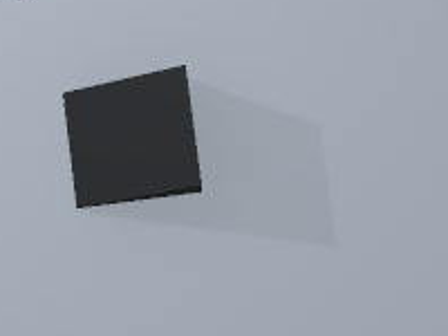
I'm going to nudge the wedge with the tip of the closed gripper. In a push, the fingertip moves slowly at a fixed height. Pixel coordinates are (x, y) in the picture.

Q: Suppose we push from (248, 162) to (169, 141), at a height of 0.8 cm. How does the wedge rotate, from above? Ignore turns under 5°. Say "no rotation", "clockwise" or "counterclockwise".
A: no rotation

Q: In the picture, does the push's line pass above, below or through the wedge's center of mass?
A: Through it

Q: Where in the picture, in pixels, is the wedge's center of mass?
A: (148, 137)
